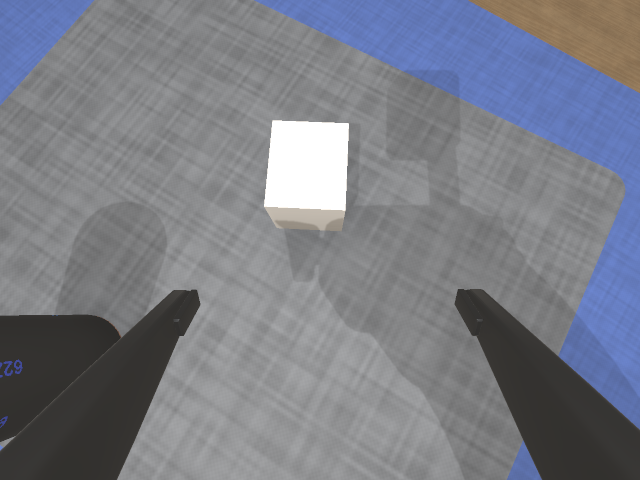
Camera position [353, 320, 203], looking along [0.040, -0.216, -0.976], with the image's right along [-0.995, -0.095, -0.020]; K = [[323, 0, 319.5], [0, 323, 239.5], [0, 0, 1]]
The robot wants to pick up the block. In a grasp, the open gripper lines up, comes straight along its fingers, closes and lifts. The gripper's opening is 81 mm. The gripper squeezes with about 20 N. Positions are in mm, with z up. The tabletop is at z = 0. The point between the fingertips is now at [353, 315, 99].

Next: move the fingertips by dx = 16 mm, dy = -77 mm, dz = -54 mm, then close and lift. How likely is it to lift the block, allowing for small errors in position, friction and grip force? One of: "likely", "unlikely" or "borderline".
borderline

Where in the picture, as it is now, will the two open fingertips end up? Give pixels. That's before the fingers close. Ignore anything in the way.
[234, 153] and [386, 151]
